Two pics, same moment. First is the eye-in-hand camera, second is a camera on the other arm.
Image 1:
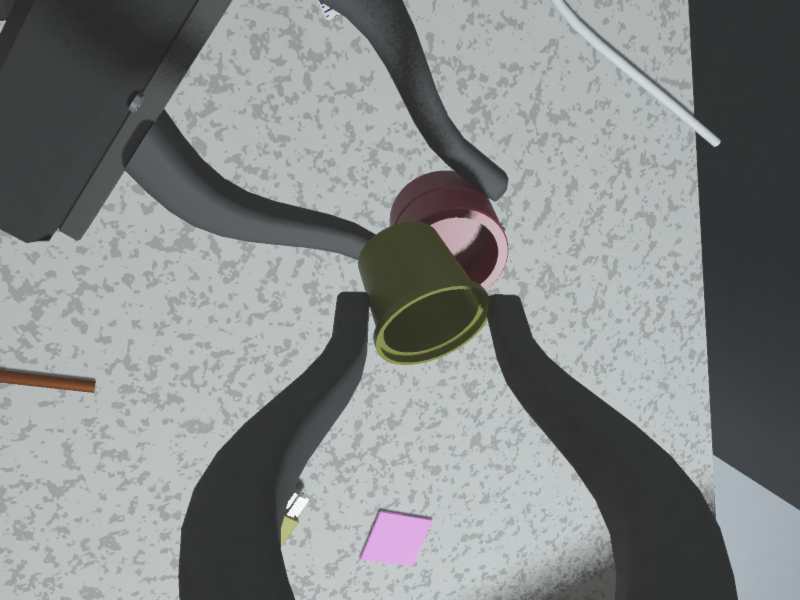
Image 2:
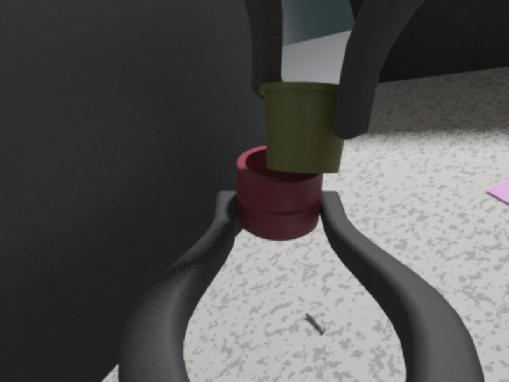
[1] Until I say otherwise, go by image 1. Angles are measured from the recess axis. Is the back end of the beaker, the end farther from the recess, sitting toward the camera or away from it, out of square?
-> Away from it

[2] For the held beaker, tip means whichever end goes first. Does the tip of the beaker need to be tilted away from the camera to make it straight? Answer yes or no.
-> yes

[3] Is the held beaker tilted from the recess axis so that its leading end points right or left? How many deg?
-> left, 10°

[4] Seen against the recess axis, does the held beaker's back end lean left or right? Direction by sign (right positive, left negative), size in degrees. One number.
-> 10

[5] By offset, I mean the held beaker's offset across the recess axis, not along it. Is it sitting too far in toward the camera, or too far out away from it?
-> Too far in toward the camera

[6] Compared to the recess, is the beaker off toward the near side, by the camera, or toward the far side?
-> Toward the near side, 9 mm.

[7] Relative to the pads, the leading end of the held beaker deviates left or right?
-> left

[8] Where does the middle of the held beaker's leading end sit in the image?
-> (399, 253)

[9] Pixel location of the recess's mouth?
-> (453, 258)

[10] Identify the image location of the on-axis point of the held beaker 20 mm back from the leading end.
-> (427, 313)

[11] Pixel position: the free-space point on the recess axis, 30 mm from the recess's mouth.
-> (475, 327)

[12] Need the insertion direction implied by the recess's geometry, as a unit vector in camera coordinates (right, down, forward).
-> [-0.10, -0.59, 0.80]

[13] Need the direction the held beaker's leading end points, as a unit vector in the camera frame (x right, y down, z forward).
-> [-0.34, -0.75, 0.56]

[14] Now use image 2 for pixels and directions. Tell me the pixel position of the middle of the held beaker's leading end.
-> (302, 169)

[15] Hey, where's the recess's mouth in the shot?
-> (280, 161)

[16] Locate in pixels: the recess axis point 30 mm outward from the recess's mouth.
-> (283, 74)

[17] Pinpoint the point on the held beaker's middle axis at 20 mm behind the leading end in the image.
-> (306, 104)

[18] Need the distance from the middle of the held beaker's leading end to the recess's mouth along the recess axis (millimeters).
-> 4 mm

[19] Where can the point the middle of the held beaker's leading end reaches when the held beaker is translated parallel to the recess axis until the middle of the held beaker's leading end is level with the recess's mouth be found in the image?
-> (301, 182)

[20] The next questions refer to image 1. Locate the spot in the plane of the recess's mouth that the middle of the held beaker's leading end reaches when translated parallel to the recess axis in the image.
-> (397, 244)

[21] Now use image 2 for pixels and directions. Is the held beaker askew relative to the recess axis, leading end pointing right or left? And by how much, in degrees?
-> 0°
